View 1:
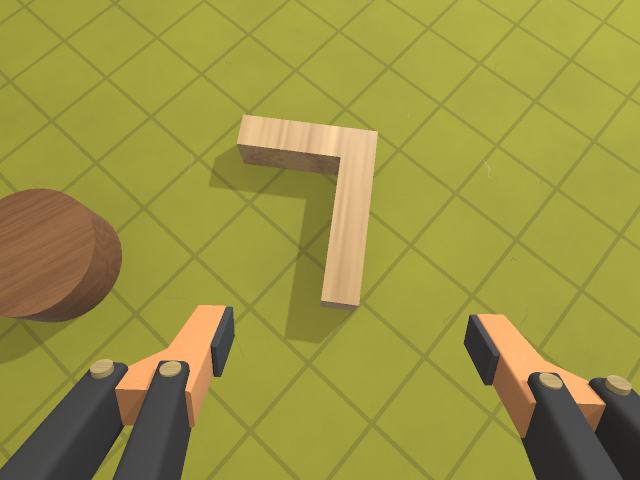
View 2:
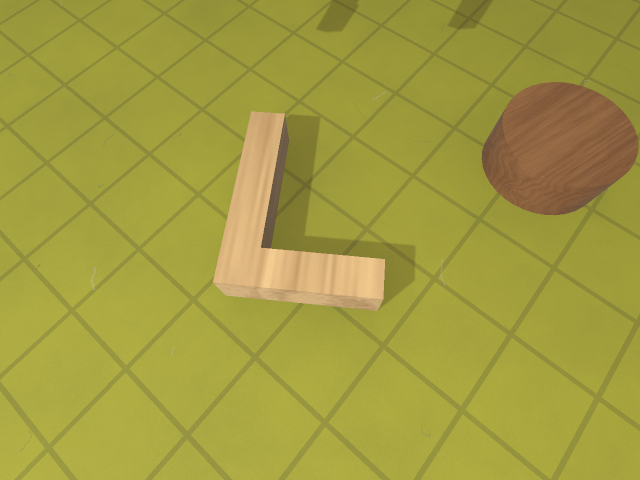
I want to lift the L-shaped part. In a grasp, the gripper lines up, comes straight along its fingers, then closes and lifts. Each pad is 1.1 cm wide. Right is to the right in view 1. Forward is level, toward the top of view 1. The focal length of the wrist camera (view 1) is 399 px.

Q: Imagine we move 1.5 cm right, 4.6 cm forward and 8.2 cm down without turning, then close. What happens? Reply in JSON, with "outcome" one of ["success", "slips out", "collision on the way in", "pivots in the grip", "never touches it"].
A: {"outcome": "success"}
